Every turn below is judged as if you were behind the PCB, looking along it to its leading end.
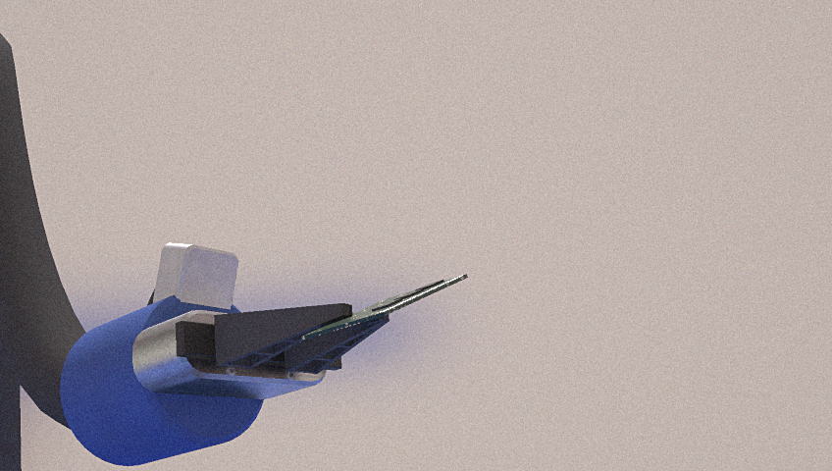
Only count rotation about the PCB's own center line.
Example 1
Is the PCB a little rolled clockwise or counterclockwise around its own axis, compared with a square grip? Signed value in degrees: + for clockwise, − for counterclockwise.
23
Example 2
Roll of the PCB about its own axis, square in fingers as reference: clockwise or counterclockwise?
clockwise
